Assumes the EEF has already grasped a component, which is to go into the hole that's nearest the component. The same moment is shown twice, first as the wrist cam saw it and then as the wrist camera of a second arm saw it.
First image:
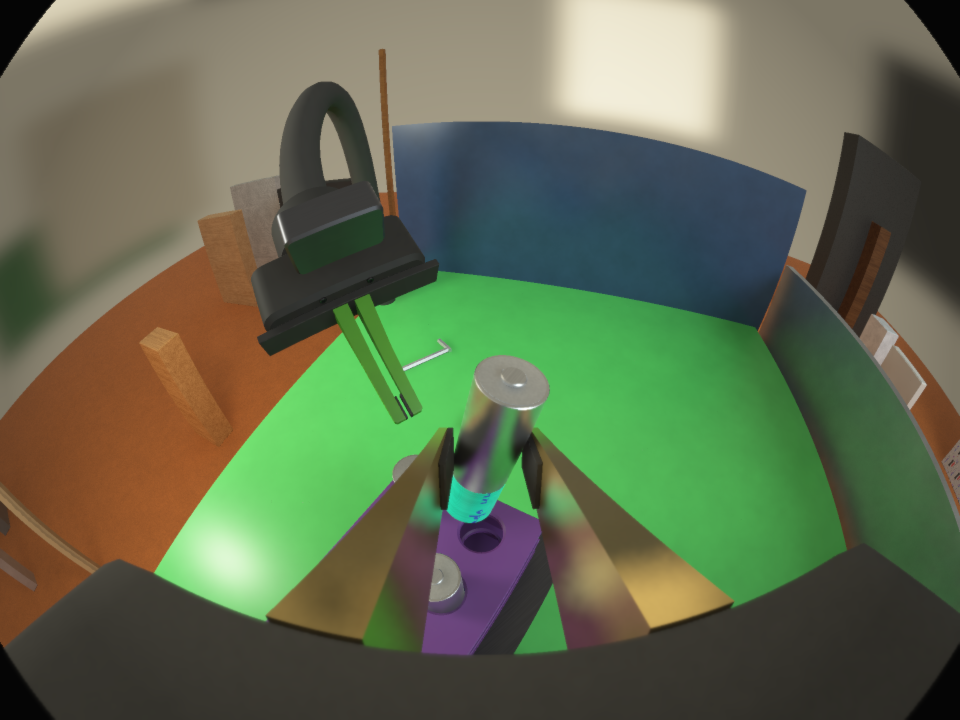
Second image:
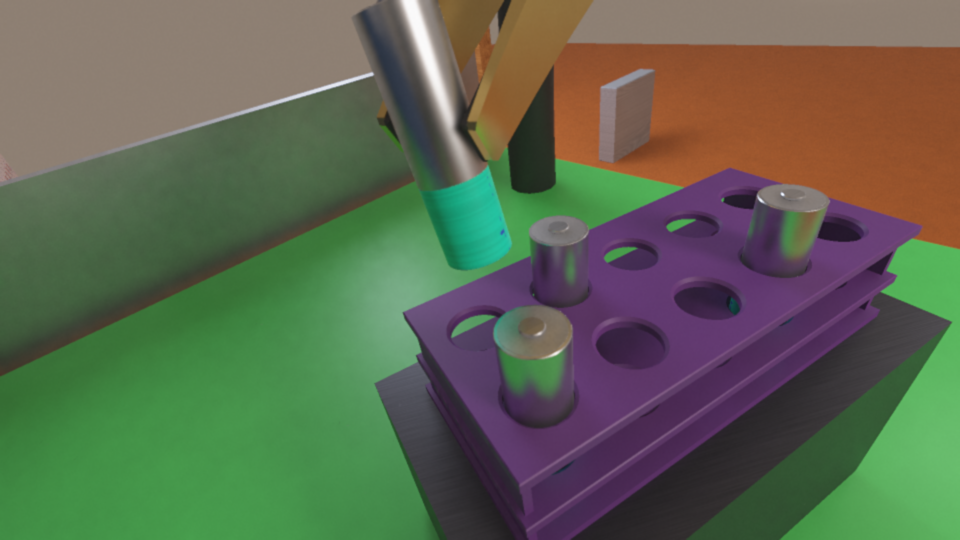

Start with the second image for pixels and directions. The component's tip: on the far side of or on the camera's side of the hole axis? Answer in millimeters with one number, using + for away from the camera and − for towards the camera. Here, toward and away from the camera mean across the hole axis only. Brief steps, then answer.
The second image: bottom at (479, 252), hole at (479, 326)
The first image: bottom at (468, 500), hole at (481, 531)
Let g be the gap along the axis, d the offset away from the second image's camera, and s the offset to the right in the second image
s ≈ 4.4 mm
In the second image it looks 22.5 mm out along the axis: 0.74 g + 0.67 d - 0.01 s = 22.5
In the first image it looks 13.0 mm out along the axis: 0.38 g - 0.74 d - 0.56 s = 13.0
Solving: g = 33.7 mm, d = -3.6 mm
Answer: -3.6
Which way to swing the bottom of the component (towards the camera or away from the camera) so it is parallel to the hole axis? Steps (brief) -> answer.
If it were straight, the component would be seen about 57° from end-on
It's seen about 64° from end-on
Its rear end leans 64 - 57 = 7° away from the camera, so its bottom points towards the camera
Answer: away
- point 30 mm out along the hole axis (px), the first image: (481, 504)
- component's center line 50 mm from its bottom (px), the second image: (422, 88)
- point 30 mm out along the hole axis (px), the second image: (466, 258)
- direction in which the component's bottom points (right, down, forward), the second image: [0.30, 0.83, 0.46]
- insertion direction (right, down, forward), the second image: [0.13, 0.81, 0.57]
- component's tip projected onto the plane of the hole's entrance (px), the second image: (492, 331)
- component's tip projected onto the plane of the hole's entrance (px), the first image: (470, 531)
